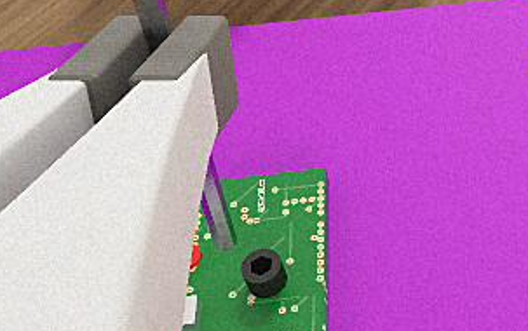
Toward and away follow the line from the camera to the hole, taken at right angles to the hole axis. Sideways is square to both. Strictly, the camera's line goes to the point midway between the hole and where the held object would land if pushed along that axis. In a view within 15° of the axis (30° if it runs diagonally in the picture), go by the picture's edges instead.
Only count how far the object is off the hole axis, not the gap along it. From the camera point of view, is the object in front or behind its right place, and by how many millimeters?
In front, 1.3 mm
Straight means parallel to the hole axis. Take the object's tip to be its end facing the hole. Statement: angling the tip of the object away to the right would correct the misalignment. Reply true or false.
true
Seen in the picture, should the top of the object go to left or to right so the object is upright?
left
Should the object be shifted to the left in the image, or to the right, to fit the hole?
It should be shifted to the right.
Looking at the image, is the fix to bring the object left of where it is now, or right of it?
The fix is to bring it right.
